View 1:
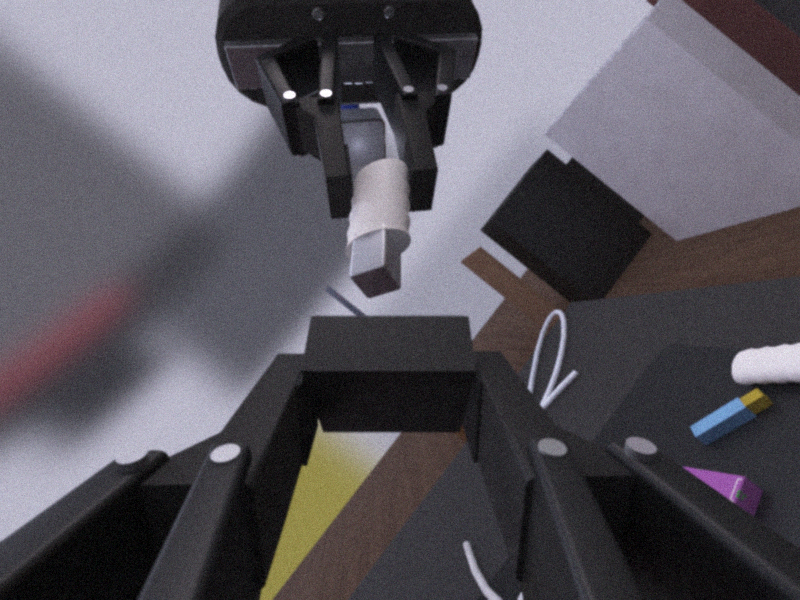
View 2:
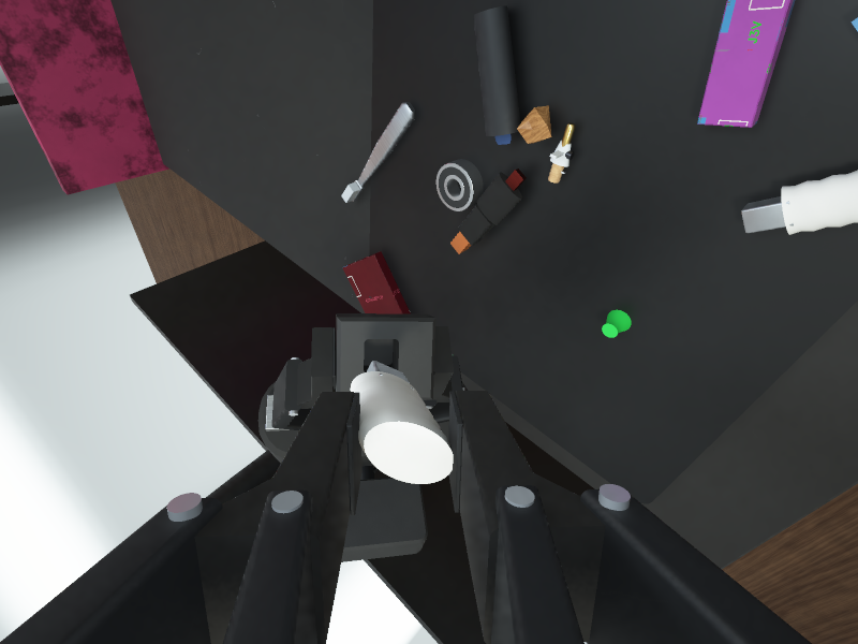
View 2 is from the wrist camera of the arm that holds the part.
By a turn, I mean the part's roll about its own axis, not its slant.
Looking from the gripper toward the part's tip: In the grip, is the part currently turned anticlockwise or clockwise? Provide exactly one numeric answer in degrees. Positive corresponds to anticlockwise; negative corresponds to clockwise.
-27
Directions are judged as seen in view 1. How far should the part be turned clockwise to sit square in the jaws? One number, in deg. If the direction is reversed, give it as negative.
27
